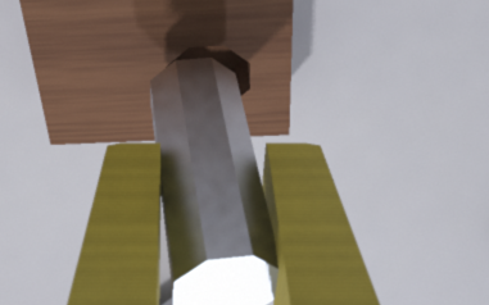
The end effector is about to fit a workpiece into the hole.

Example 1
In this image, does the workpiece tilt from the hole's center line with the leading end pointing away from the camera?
no
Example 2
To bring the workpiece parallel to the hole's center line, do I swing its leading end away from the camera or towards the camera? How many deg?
away, 3.0°
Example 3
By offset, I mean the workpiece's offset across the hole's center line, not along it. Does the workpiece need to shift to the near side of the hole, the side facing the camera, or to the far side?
far
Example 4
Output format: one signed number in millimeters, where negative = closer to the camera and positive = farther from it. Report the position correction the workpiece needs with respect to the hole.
2.2
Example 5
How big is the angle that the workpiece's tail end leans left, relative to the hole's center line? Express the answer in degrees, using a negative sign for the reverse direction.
-6.4
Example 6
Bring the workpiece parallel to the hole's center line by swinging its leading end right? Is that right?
yes
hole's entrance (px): (208, 78)
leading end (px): (192, 89)
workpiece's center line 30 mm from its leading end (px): (227, 288)
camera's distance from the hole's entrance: 11.8 cm
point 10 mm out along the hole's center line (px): (211, 128)
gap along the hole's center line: 4.5 mm
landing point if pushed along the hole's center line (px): (192, 67)
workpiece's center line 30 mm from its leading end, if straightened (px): (197, 283)
